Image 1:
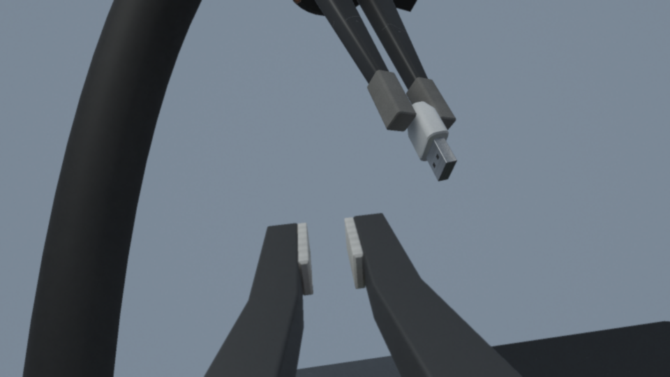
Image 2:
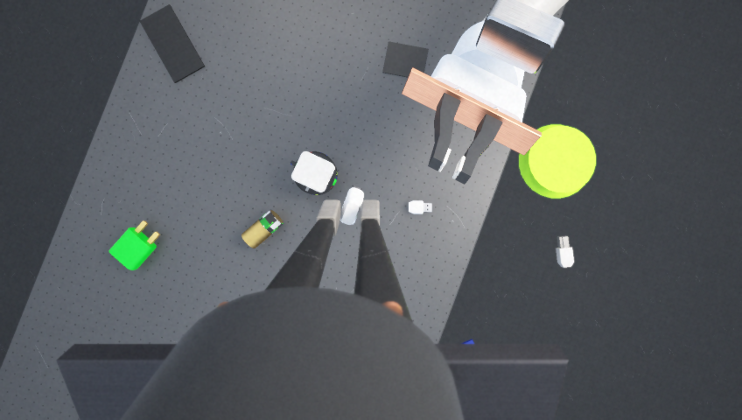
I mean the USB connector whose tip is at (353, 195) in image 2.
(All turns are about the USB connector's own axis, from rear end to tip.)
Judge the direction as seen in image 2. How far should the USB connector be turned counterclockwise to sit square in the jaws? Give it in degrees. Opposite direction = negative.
21
